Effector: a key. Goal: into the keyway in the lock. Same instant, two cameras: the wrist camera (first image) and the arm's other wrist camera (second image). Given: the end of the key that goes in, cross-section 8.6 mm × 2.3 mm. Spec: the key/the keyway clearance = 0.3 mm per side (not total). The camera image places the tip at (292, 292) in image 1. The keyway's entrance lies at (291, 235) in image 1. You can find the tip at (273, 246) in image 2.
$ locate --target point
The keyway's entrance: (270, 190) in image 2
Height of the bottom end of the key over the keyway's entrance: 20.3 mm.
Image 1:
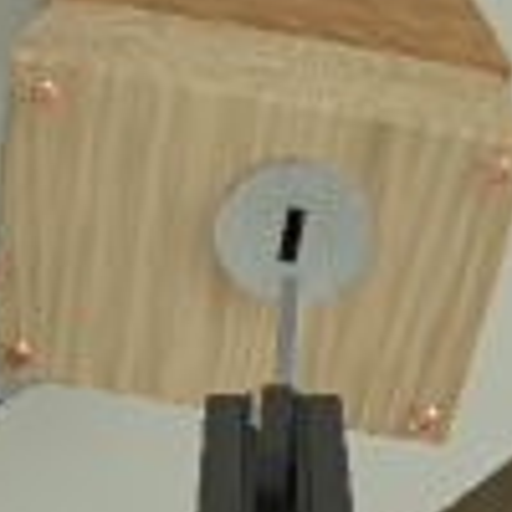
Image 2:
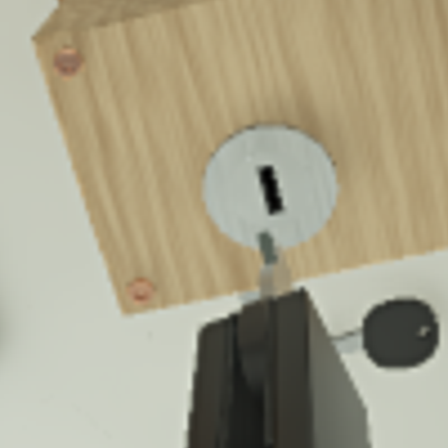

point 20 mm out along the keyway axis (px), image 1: (291, 298)
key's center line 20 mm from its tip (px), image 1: (285, 375)
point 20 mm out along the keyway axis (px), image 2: (271, 240)
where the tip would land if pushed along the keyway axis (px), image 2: (271, 195)
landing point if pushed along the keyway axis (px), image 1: (292, 229)
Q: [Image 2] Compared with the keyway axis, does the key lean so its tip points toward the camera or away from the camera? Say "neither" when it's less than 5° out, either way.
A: neither
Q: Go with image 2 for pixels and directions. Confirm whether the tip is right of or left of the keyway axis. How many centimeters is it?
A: 0.0 cm
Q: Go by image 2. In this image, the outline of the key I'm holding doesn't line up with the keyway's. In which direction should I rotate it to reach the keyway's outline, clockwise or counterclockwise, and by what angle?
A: Clockwise, 11°.
